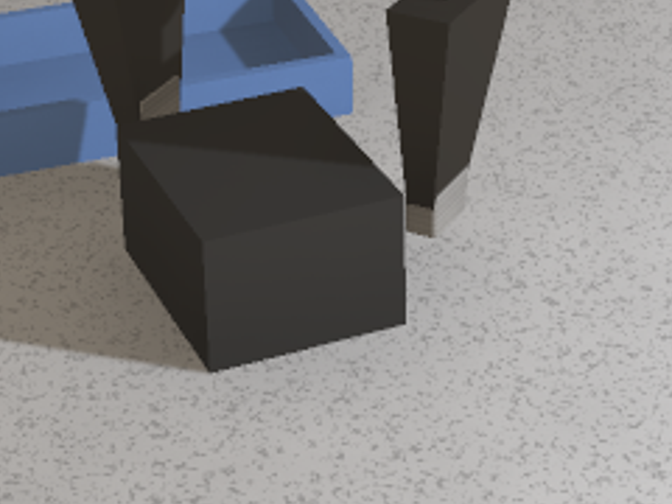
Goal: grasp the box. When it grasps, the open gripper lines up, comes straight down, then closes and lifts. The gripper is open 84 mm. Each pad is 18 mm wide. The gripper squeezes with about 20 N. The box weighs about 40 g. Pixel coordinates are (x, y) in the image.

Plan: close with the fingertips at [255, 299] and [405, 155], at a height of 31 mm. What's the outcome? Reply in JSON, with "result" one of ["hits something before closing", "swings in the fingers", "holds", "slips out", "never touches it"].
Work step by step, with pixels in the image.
Way in: clear.
The fingers overlap it by 9 mm from their tips.
They meet a corner or a slope.
That's too steep for friction to hold.
Answer: {"result": "slips out"}
